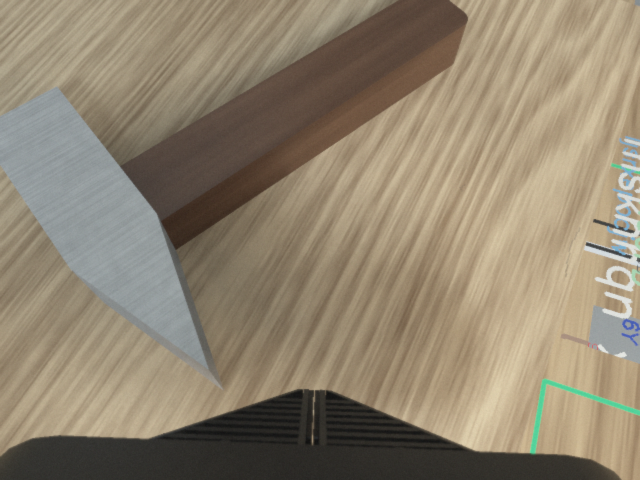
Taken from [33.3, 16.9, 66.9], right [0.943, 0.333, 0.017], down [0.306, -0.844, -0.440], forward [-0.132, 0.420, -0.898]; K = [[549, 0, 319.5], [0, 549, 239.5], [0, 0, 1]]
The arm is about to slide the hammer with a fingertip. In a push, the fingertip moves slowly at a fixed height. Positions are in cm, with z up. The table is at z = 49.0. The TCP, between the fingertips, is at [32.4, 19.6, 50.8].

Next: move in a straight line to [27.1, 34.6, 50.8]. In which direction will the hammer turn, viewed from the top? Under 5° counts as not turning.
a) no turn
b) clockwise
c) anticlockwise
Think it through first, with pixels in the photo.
The push goes from [314, 398] to [314, 3].
In the photo, it goes mostly up.
The center of mass is at [118, 210]. Projected to the push's height, it's at [115, 205].
The push's line passes right of the center of mass.
Pushing up, right of the center of mass, turns it counterclockwise.
Answer: c
